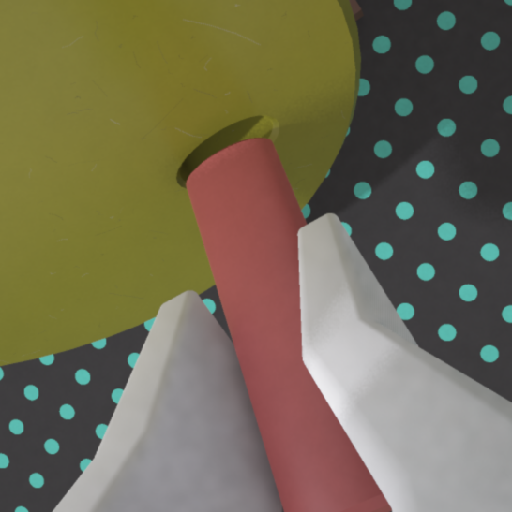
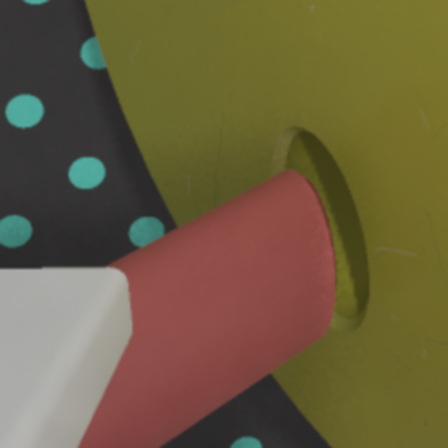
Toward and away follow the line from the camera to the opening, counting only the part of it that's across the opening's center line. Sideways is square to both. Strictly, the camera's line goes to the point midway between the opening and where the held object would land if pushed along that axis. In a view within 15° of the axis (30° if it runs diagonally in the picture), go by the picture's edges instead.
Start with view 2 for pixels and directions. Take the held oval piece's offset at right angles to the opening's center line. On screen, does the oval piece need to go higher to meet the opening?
Yes

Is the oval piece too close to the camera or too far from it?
Too close

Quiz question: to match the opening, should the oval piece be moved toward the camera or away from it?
Away from it

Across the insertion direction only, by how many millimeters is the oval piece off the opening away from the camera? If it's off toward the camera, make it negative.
-1.3 mm

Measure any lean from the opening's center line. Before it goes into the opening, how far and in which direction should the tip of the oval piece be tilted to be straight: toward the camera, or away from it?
4° toward the camera

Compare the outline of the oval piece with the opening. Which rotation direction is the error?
Clockwise

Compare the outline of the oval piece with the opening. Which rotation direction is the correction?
Counterclockwise
